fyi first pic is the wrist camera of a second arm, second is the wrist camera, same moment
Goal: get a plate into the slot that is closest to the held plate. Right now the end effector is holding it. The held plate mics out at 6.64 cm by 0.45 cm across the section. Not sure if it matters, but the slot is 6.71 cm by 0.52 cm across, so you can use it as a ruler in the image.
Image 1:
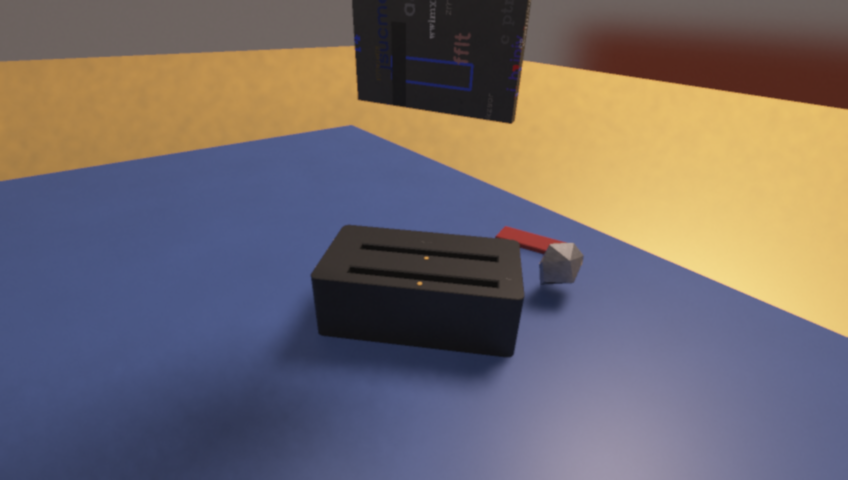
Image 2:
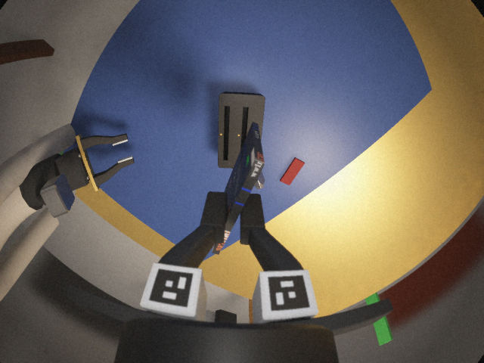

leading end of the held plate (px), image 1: [431, 110]
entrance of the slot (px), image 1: [428, 252]
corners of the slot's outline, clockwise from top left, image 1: [362, 243], [497, 256], [497, 261], [359, 248]
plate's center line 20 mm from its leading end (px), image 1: [433, 55]
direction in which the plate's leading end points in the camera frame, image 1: [-0.03, 0.85, 0.53]
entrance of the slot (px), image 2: [243, 135]
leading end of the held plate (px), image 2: [240, 158]
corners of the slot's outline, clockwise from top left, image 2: [243, 107], [248, 107], [244, 161], [240, 161]
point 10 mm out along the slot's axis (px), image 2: [243, 138]
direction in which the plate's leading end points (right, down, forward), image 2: [0.05, -0.53, 0.84]
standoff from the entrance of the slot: 68.2 mm
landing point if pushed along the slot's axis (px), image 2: [240, 135]
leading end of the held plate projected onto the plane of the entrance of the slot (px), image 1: [426, 256]

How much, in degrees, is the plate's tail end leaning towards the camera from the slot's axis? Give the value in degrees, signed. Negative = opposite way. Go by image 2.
0

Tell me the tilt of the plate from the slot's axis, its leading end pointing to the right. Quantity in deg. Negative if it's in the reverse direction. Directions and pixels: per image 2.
2

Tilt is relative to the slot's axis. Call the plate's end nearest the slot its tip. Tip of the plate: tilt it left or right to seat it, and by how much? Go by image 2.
Left by 2°

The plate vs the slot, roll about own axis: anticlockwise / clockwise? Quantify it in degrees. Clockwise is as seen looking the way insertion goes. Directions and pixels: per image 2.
clockwise, 17°

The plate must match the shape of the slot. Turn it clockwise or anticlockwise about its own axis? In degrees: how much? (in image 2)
anticlockwise, 17°

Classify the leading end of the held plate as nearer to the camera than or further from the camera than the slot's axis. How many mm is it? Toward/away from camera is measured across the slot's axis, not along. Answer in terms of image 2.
nearer, 0.3 mm

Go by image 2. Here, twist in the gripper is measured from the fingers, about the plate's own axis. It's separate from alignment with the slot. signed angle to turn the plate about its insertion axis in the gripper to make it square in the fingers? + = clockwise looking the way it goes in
-17°

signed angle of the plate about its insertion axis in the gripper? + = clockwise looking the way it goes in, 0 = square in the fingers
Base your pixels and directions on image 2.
+17°
